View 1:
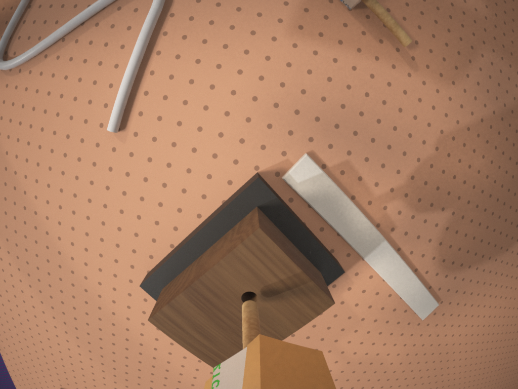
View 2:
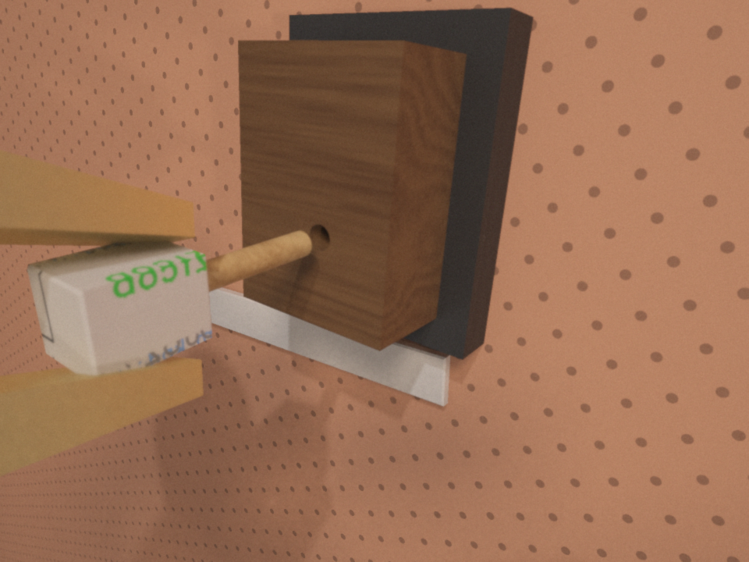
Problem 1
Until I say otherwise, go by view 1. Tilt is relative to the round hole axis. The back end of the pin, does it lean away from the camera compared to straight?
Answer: No
